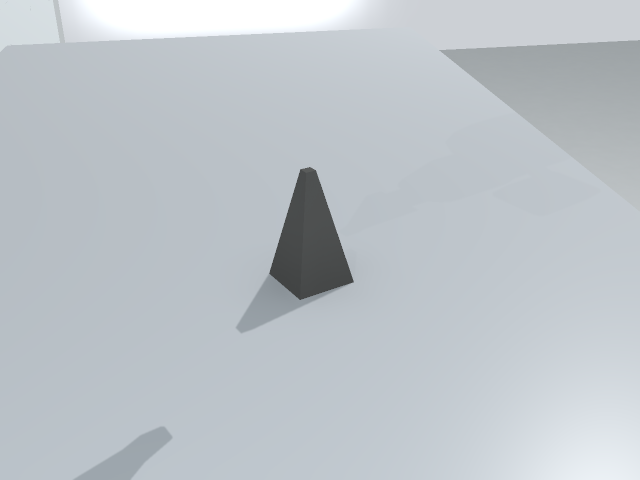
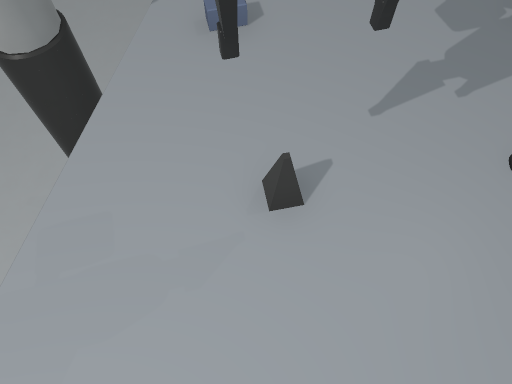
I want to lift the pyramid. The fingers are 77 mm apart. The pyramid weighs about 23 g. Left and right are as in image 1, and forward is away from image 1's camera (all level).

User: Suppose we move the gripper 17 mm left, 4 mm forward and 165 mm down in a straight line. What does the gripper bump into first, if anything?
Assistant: Nothing
